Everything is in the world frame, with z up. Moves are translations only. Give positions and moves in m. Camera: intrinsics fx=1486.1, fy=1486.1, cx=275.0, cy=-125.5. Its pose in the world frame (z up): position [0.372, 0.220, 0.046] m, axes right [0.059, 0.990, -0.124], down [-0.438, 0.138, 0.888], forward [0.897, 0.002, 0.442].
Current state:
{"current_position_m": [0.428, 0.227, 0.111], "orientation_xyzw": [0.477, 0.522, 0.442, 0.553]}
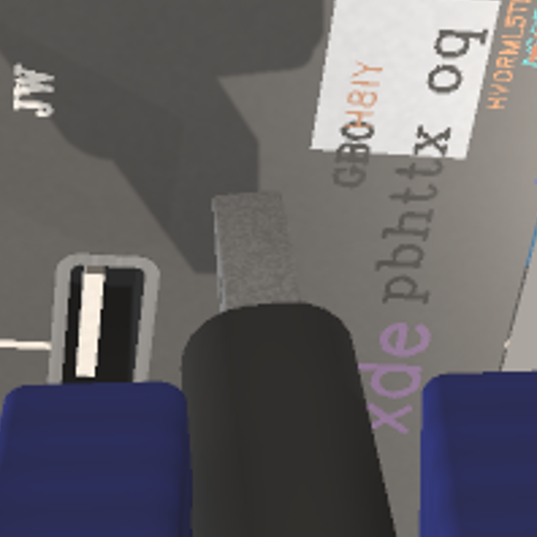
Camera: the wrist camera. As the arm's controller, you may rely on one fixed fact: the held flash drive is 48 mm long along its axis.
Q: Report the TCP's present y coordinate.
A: 0.227 m

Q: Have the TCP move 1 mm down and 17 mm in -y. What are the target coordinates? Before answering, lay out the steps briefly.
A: Now at [0.428, 0.227, 0.111]
Move by [0.000, -0.017, -0.001]
x: 0.428 + 0.000 = 0.428
y: 0.227 - 0.017 = 0.210
z: 0.111 - 0.001 = 0.110
Final answer: [0.428, 0.210, 0.110]

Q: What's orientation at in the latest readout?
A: [0.477, 0.522, 0.442, 0.553]

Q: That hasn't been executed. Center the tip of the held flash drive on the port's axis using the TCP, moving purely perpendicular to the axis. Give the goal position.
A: [0.427, 0.218, 0.121]
